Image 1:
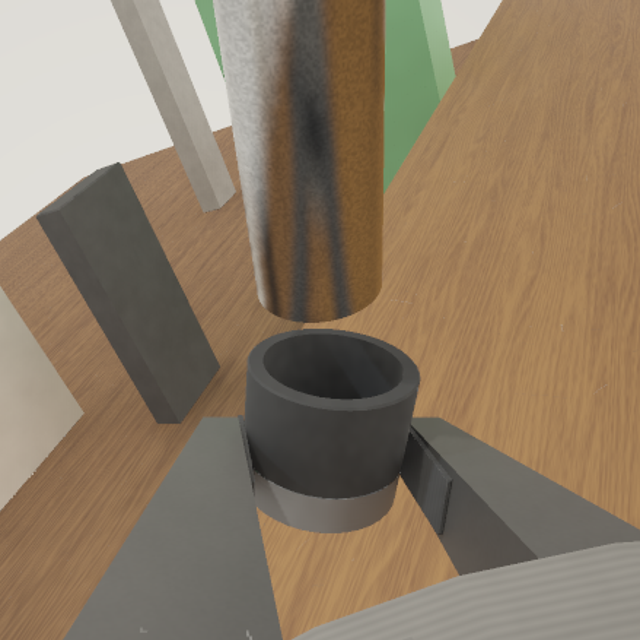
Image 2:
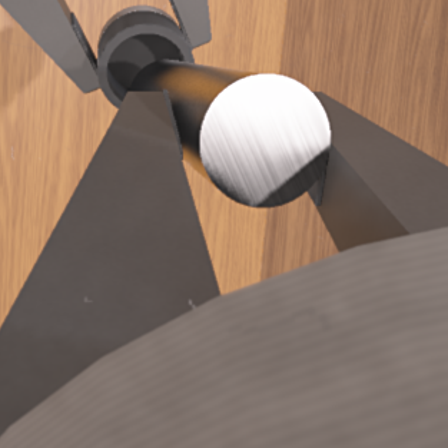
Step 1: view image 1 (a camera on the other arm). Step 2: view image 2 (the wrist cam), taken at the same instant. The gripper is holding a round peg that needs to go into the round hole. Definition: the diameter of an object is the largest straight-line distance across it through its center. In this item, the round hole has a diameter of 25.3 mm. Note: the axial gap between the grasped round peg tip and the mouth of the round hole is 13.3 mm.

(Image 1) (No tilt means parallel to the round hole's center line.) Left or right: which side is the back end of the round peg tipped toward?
Left
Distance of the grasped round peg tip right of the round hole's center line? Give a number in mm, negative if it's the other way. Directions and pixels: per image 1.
-4.1
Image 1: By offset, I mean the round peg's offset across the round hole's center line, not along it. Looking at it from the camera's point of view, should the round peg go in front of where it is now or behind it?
front
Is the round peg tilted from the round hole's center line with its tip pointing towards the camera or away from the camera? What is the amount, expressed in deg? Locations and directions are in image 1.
14° away
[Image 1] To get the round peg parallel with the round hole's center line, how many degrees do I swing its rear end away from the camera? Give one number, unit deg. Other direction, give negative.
14
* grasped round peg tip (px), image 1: [318, 284]
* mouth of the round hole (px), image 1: [332, 363]
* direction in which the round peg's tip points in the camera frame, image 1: [0.20, 0.71, 0.67]
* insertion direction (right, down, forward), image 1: [0.00, 0.86, 0.52]
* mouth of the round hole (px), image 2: [146, 71]
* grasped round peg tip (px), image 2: [165, 96]
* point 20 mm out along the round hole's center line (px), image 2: [151, 94]
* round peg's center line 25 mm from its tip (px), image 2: [185, 105]
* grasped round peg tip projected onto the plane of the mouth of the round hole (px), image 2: [161, 81]
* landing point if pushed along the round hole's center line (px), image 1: [311, 351]
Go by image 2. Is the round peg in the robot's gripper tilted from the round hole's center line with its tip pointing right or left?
left
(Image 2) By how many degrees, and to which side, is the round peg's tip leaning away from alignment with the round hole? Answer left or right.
9 degrees, left
